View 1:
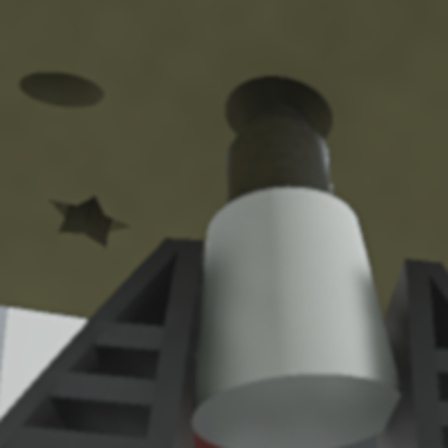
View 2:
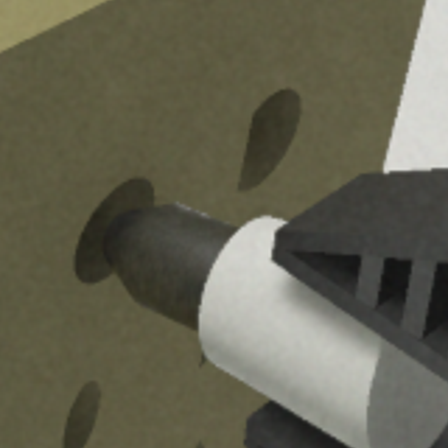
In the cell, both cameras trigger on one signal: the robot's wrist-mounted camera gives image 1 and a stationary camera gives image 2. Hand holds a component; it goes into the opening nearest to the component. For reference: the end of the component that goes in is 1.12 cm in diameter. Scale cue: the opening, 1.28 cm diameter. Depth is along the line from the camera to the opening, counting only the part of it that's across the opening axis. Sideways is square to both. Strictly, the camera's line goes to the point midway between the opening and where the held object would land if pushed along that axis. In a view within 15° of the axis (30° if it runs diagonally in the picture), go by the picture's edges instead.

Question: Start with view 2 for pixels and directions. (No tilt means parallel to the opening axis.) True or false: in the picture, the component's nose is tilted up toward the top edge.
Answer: False

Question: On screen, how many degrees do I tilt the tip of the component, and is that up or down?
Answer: 9°, up

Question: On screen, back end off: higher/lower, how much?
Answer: Higher, 9°

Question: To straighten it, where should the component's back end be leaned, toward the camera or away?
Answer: It should be leaned away from the camera.

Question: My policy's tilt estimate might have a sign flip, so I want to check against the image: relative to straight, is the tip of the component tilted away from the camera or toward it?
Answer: The tip is tilted away from the camera.
